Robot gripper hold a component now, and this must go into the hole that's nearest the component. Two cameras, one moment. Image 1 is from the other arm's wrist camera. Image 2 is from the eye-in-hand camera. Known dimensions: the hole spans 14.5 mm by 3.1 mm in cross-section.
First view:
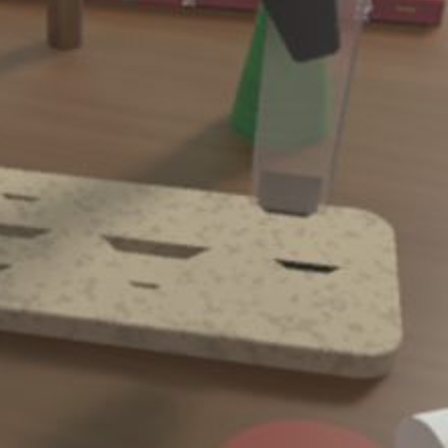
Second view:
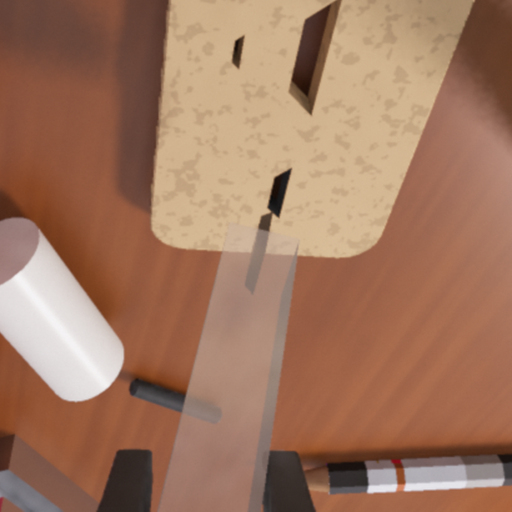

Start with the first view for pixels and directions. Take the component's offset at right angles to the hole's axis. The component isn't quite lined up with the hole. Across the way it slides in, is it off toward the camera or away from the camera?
toward

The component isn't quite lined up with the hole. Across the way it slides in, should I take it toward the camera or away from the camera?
away

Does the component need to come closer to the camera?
No.

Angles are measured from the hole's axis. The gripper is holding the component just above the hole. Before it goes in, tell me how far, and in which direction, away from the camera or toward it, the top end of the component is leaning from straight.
13 degrees, toward the camera

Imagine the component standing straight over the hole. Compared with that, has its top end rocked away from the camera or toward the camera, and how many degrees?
Toward the camera, 13 degrees.

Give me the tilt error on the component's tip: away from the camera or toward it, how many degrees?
Away from the camera, 13°

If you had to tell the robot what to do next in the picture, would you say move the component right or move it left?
I'd say move it right.

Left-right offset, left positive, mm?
5.7 mm

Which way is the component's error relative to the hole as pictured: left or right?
Left
